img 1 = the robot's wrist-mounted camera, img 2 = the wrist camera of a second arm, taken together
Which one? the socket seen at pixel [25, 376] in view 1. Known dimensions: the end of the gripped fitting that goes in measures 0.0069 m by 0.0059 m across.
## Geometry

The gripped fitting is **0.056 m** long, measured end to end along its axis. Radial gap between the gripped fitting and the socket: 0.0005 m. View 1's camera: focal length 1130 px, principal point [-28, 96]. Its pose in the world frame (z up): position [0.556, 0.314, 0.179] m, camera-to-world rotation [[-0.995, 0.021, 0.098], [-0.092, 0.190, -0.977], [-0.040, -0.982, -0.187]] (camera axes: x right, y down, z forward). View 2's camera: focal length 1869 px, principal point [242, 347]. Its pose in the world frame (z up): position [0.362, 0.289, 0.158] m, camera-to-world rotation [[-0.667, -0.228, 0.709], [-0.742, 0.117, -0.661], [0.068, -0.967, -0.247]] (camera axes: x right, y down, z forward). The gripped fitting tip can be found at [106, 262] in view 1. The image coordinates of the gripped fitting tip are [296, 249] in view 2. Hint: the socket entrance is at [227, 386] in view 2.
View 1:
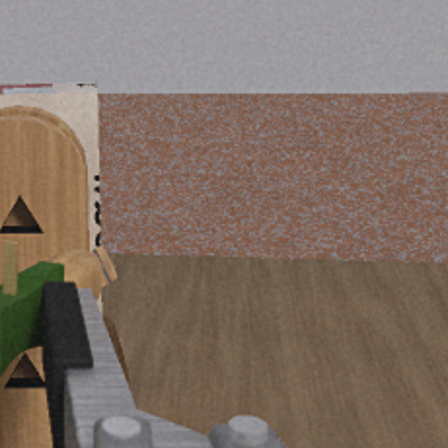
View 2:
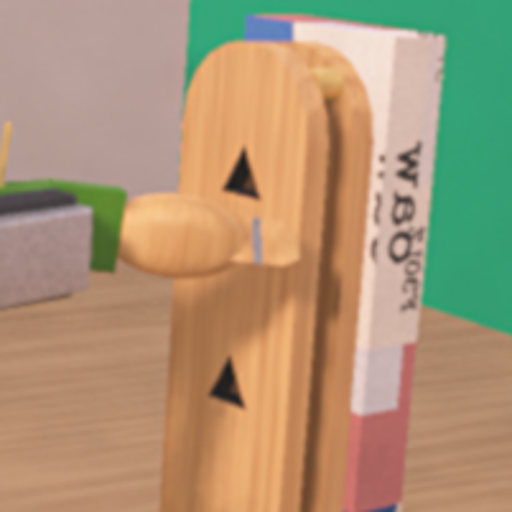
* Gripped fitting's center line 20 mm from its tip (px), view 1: [68, 285]
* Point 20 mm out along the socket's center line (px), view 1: [20, 422]
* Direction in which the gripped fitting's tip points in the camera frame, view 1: [0.45, -0.08, 0.89]
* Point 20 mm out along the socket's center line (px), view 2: [128, 404]
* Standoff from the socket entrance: 4 mm
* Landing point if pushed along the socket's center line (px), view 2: [314, 247]
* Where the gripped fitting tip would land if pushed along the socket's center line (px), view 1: [105, 255]

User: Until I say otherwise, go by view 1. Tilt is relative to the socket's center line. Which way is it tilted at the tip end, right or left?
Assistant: right

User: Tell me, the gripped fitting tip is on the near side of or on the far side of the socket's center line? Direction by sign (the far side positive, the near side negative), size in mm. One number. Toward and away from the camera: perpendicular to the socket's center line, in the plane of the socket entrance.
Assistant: -26

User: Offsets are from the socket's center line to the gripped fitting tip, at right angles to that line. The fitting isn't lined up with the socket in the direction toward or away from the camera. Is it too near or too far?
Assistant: Too near

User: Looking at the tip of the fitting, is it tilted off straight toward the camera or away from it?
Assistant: Away

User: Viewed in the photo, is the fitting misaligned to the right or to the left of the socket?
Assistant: Right

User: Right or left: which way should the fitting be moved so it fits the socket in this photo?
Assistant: left

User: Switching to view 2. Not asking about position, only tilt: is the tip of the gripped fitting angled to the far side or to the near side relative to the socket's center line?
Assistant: Near side
